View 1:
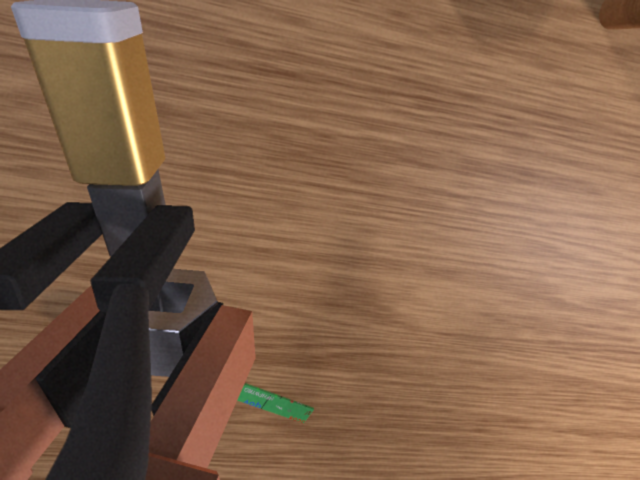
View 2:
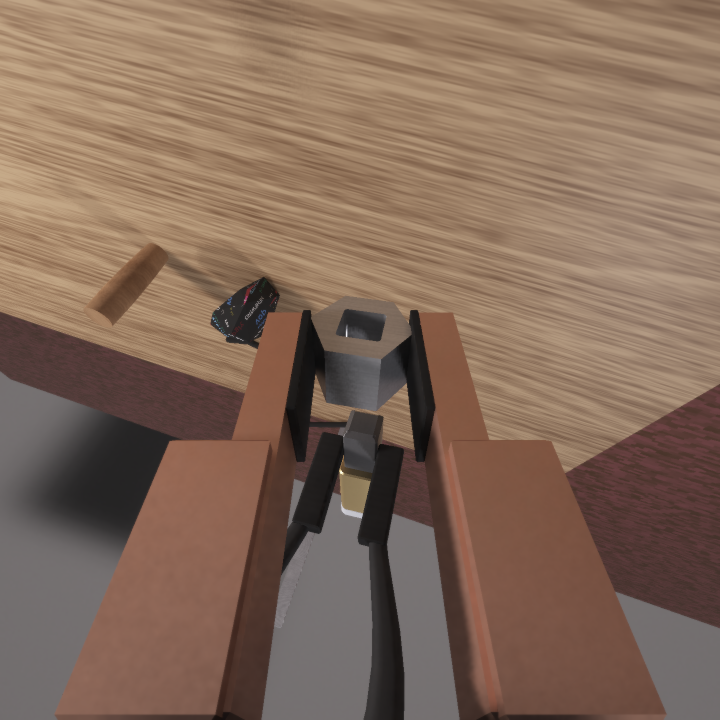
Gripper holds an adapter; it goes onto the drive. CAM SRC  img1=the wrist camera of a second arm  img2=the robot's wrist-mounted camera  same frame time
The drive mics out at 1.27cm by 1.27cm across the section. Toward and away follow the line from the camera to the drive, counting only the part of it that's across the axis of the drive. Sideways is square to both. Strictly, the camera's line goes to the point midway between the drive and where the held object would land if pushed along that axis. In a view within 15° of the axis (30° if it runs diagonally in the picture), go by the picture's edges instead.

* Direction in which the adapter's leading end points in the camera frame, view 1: [0.08, -0.81, -0.58]
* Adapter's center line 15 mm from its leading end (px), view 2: [360, 342]
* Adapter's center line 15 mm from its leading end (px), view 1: [174, 328]
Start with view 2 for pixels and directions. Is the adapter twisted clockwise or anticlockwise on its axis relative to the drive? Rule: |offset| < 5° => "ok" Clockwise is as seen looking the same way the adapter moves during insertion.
ok
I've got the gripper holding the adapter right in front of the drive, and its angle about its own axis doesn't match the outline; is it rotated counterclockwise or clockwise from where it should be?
It's rotated 3° counterclockwise from where it should be.
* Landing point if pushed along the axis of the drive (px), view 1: [155, 243]
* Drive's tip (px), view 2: [363, 422]
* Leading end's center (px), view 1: [167, 296]
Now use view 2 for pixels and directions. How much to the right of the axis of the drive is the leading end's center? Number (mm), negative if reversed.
-1.6
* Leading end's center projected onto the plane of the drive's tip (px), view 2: [359, 415]
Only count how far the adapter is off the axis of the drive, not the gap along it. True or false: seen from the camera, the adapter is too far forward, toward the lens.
False
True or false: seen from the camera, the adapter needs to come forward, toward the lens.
True
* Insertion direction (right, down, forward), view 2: [0.00, 0.73, 0.68]
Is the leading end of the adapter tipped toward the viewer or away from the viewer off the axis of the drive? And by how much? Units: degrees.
0°
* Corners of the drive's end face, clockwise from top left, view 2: [353, 409], [380, 414], [374, 437], [345, 431]
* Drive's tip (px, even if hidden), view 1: [143, 248]
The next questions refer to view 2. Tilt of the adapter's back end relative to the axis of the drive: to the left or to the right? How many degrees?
2° right
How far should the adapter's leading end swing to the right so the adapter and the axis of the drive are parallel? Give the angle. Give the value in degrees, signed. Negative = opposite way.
2
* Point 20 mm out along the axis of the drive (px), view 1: [157, 301]
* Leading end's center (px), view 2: [359, 376]
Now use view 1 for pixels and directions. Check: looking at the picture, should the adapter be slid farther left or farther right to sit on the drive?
Farther left
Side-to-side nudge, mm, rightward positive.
-3.3 mm
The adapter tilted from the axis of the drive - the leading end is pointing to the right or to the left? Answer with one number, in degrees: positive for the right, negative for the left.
1
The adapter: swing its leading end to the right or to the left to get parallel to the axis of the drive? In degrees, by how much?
1° left
